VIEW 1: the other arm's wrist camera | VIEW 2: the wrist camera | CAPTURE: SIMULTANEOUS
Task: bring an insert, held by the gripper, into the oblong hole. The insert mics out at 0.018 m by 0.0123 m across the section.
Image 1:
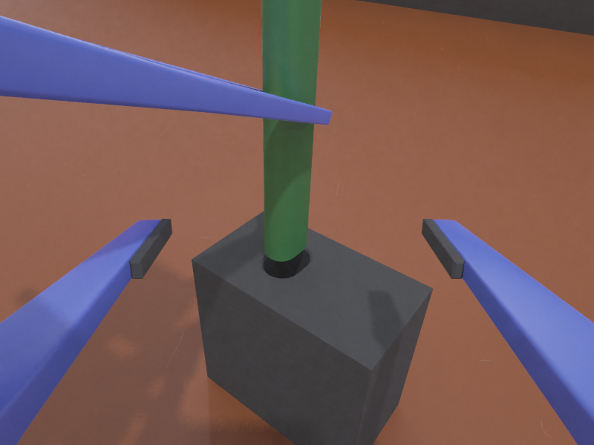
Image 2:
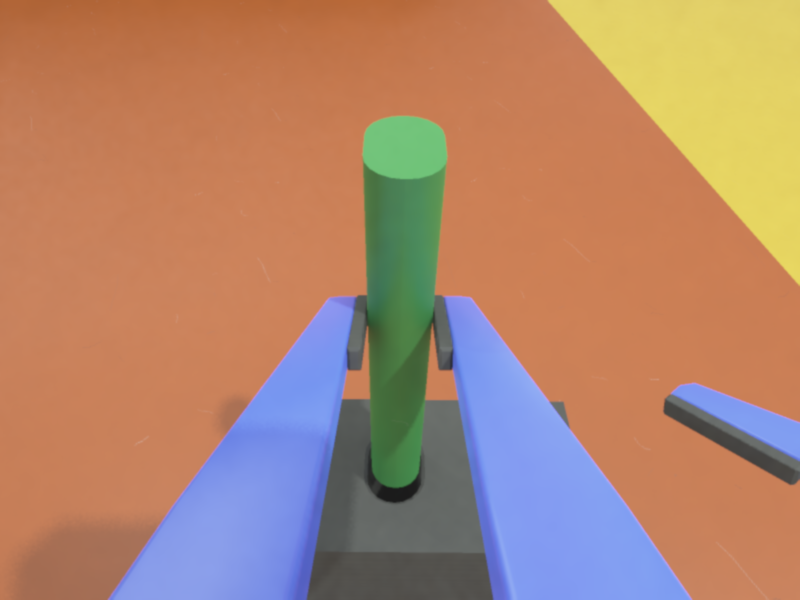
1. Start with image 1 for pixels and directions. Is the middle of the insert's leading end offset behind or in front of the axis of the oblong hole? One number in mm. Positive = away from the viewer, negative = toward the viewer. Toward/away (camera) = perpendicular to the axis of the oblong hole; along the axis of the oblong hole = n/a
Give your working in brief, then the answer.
Image 1: tip at [286, 246], oblong hole at [287, 259]
Image 2: tip at [395, 455], oblong hole at [394, 465]
Let g be the gap along the axis, d the offset away from image 1's camera, and s the offset to the right in image 1
s ≈ -0.5 mm
In image 1 it looks 4.9 mm out along the axis: 0.75 g + 0.66 d = 4.9
In image 2 it looks 0.2 mm across the axis (right is positive): -0.62 d + 0.78 s = 0.2
Solving: g = 7.4 mm, d = -1.0 mm
Answer: -1.0

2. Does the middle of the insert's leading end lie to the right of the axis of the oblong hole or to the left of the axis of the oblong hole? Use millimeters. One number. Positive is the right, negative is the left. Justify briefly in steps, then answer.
Tip at [286, 246], oblong hole at [287, 259]
Gap along the axis ≈ 7.4 mm
Pushed straight in, it lands at [285, 261]
Its miss has a component of 1.3 px to the left
Scale that way ≈ 2.6 px/mm
Offset = 1.3 / 2.6 = 0.5 mm
Answer: -0.5

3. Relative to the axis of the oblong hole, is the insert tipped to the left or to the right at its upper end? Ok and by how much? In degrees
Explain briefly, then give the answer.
Tip at [286, 246]
50 mm back along its center line: [289, 122]
If it were straight, that would be at [289, 121]
The difference has a component of 0.3 px to the left
At about 3.24 px/mm, that's 0.3 / 3.24 = 0.1 mm
Its upper end leans asin(0.1 / 50) = 0° that way
Answer: 0°
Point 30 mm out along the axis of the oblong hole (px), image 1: [288, 194]
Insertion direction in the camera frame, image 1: [-0.04, 0.80, 0.60]
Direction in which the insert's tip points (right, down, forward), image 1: [-0.03, 0.80, 0.60]
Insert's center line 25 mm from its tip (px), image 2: [397, 400]
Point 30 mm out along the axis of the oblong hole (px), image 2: [396, 402]
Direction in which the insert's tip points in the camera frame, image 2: [-0.02, 0.70, 0.71]
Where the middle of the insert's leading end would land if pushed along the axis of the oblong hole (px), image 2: [395, 469]

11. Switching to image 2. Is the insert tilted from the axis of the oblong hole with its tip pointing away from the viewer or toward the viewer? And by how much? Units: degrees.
0°

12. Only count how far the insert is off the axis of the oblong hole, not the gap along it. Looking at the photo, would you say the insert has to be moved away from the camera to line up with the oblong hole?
Yes
